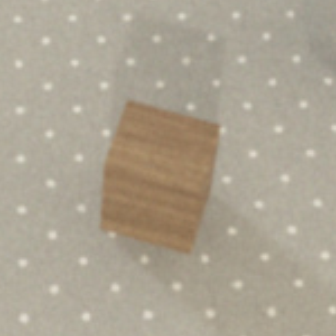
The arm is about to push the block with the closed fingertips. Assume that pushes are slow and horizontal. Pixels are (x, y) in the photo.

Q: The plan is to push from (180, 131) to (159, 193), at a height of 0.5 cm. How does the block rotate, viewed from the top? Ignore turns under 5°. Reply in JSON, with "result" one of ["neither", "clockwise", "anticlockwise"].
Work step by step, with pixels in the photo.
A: In the photo, it goes mostly down.
The center of mass is at (159, 178). Projected to the push's height, it's at (156, 204).
The push's line passes through the center of mass.
Pushing down, through the center of mass, slides it with almost no turn.
Answer: {"result": "neither"}
